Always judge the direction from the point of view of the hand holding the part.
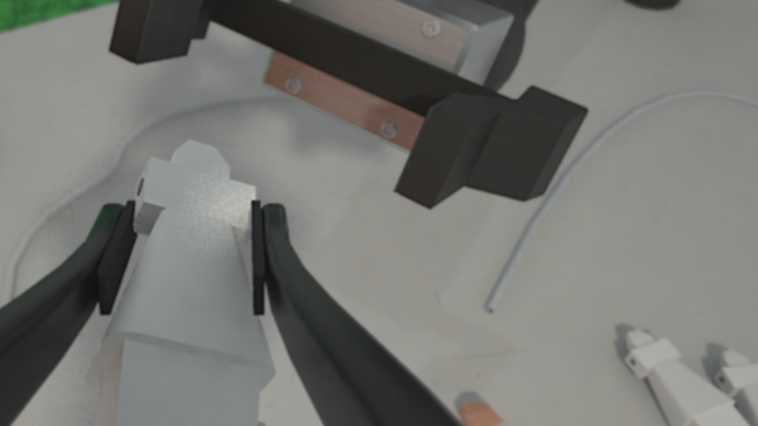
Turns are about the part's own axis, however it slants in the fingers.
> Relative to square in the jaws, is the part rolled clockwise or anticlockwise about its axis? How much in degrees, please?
clockwise, 22°
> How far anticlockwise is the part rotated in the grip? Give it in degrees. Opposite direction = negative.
-22
